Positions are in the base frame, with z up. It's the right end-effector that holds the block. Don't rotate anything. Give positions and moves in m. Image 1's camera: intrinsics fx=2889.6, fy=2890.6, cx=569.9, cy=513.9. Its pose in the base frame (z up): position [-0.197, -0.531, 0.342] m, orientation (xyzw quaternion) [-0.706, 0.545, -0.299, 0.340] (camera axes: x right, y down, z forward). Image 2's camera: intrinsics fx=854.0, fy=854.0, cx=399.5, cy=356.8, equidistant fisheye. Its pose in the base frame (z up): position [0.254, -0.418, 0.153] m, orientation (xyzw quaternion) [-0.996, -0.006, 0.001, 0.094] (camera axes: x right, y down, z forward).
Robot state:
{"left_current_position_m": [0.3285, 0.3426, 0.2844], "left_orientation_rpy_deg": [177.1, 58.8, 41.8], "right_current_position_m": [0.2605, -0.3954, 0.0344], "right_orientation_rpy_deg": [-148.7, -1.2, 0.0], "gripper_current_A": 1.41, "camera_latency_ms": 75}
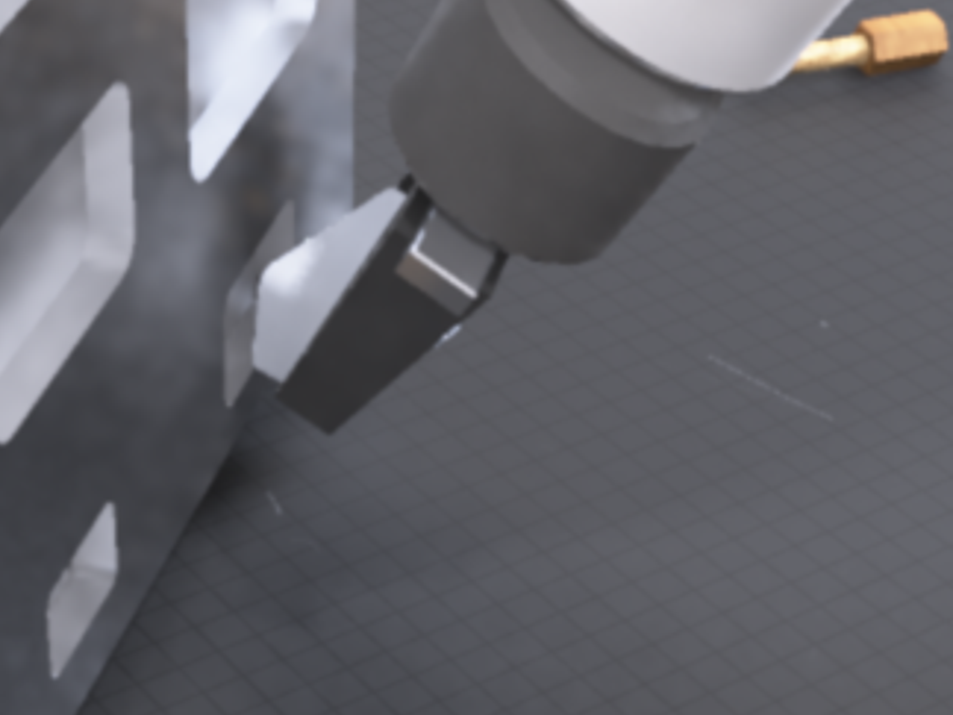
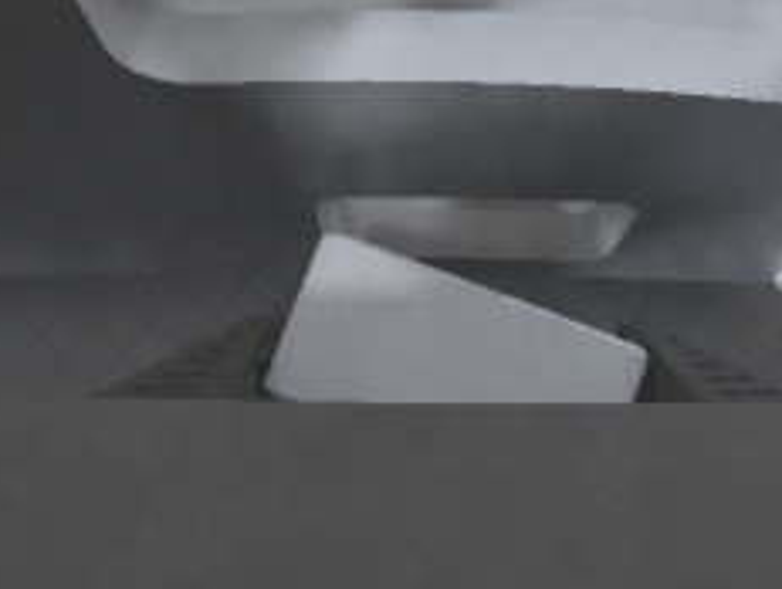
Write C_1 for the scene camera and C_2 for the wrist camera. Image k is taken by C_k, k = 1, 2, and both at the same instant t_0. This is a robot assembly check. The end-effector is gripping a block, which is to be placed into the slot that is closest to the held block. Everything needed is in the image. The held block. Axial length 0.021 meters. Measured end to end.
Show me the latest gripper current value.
1.41 A

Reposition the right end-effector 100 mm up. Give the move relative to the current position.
[0.0000, 0.0000, 0.1000]
